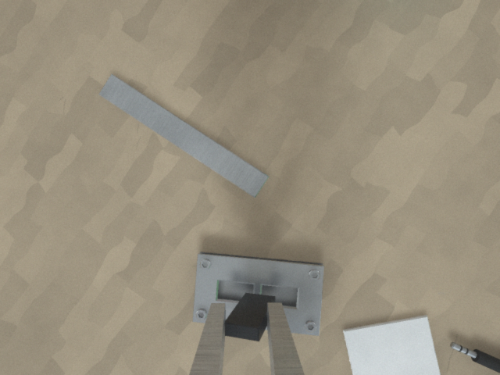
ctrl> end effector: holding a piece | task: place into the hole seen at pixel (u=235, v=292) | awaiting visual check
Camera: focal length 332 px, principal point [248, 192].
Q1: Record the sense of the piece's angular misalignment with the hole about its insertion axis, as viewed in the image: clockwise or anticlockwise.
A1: anticlockwise
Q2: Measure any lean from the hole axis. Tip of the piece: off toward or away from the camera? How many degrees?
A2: Toward, 15°
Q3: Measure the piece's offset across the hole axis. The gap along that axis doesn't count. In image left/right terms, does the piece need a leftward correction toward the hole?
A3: Yes
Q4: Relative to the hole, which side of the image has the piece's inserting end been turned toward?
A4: Right
